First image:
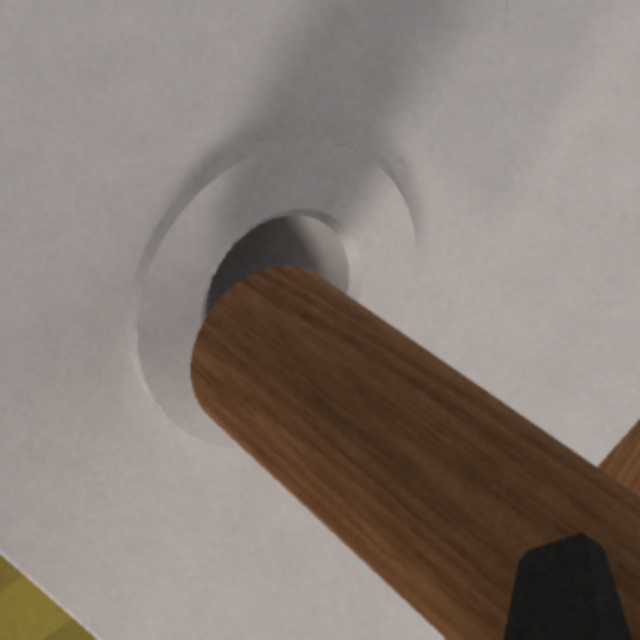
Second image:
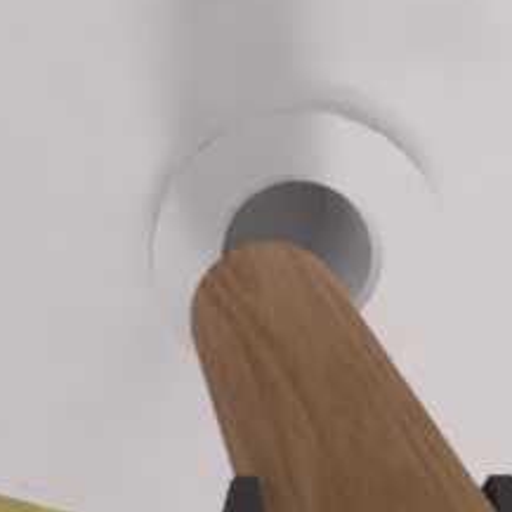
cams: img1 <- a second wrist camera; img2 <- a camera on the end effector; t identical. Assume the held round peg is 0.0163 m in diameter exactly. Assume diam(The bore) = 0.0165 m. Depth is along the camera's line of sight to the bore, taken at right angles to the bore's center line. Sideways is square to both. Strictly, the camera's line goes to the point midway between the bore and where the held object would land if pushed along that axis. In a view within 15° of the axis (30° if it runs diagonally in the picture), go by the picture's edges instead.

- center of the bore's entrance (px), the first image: (284, 298)
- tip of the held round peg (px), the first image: (269, 349)
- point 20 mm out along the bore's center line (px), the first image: (404, 385)
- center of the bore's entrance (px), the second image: (298, 256)
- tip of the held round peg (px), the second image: (267, 317)
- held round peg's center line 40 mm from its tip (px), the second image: (351, 492)
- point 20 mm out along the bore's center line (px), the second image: (337, 316)
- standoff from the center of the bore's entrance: 7.5 mm
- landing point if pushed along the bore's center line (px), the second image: (256, 295)
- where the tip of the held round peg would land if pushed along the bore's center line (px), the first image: (229, 317)
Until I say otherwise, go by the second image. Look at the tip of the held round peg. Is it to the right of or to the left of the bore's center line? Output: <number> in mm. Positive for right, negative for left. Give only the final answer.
-6.0
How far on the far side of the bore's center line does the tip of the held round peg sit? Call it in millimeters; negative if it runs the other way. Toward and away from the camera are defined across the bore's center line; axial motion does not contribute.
1.5
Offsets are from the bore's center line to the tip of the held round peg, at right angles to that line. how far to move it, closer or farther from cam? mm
closer, 1.5 mm
